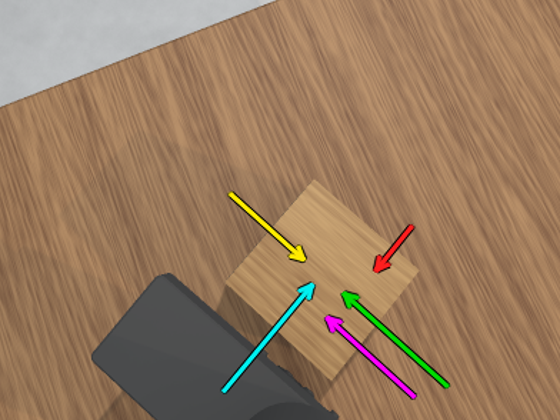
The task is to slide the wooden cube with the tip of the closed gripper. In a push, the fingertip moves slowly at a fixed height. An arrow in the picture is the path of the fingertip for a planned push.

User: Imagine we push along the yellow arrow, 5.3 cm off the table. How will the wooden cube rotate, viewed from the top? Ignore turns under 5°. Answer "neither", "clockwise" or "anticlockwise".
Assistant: neither
